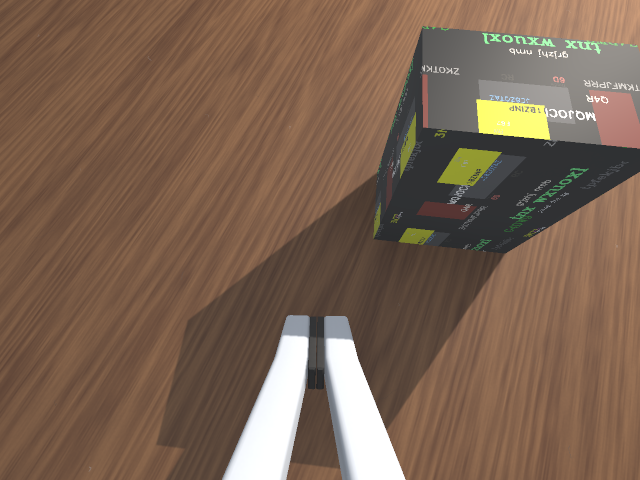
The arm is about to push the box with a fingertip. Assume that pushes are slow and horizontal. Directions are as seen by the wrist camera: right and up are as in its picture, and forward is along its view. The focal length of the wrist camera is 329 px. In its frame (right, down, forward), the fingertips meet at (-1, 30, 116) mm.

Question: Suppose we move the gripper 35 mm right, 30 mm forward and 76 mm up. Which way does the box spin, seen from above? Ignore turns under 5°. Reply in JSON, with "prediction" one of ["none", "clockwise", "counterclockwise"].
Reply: {"prediction": "clockwise"}

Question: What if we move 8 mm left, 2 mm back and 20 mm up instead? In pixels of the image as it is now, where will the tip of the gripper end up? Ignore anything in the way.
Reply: (295, 268)
